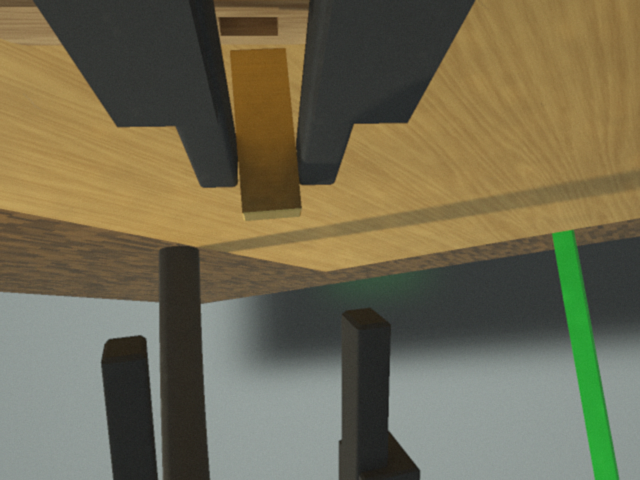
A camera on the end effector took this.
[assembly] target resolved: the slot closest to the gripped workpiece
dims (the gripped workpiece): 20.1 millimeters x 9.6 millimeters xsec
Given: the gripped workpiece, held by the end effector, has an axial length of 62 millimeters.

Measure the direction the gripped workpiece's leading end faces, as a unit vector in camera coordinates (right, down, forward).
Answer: [-0.10, -0.97, 0.21]
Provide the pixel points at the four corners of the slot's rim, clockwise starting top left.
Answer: (218, 17), (278, 17), (278, 35), (220, 36)
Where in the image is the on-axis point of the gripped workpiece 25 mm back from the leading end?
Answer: (263, 117)
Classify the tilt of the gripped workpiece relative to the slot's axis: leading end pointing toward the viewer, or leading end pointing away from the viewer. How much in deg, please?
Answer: 0.5° toward
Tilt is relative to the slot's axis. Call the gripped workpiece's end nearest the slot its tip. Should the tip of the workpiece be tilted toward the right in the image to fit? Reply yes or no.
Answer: yes
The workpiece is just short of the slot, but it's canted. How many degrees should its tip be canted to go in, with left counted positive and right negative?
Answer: -2.0°
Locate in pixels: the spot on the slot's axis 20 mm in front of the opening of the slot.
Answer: (251, 75)
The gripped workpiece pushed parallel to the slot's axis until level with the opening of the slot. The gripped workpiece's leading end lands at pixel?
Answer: (256, 27)
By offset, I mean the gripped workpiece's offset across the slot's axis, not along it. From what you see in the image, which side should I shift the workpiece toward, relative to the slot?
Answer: The left
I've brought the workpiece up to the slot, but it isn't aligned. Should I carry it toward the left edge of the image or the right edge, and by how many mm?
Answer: The left edge, 2.8 mm
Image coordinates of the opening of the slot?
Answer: (249, 26)
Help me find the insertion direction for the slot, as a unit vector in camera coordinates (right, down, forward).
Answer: [-0.07, -0.97, 0.22]
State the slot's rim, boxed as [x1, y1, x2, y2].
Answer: [218, 17, 278, 36]
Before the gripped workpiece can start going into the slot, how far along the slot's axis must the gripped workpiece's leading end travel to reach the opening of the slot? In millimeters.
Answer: 11.8 mm
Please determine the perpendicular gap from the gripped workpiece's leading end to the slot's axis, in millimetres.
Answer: 2.9
